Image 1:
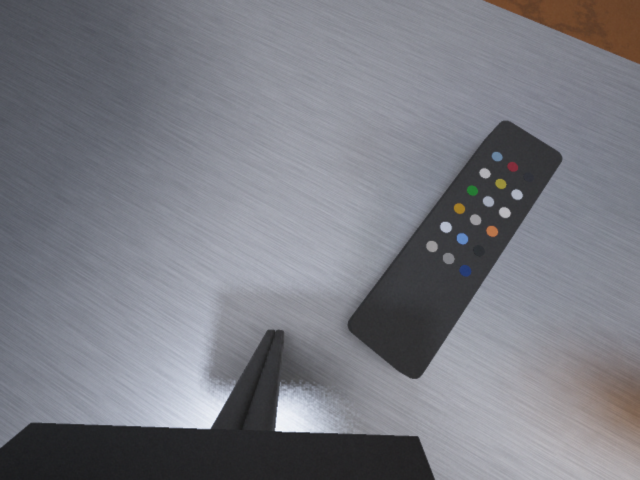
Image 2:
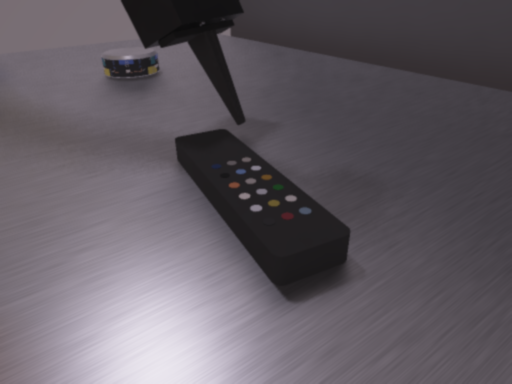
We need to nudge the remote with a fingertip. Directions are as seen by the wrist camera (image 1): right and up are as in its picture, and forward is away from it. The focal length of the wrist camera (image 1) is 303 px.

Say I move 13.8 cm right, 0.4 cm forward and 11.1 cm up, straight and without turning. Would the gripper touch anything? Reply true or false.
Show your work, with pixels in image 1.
Path of the gripper's tip: (275, 333) to (502, 149)
Height above the table: 0.9 cm to 3.7 cm
Nothing is in the way.
Answer: false
